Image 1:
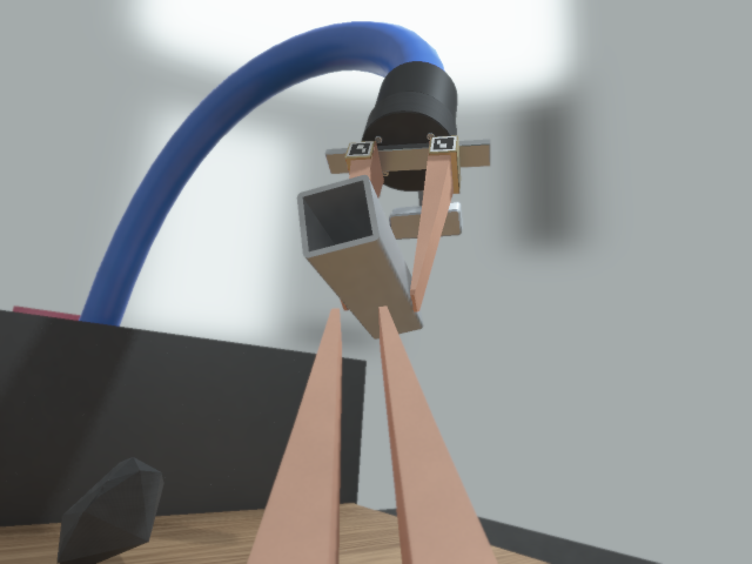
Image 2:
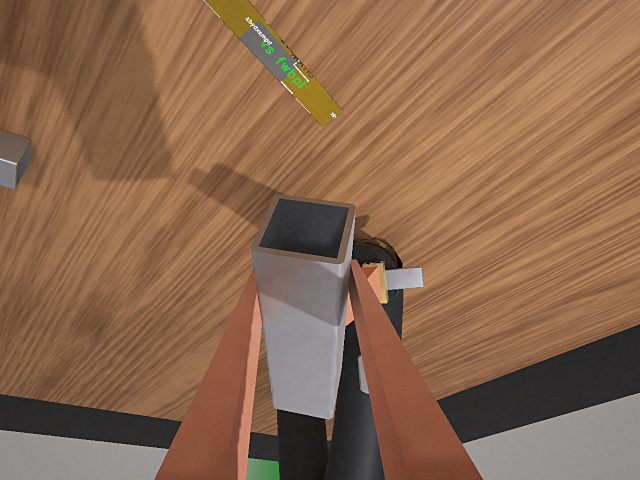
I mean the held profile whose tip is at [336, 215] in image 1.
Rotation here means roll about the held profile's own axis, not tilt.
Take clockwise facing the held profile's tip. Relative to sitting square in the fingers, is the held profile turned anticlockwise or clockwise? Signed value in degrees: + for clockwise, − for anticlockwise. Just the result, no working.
-15

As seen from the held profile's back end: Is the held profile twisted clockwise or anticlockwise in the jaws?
clockwise
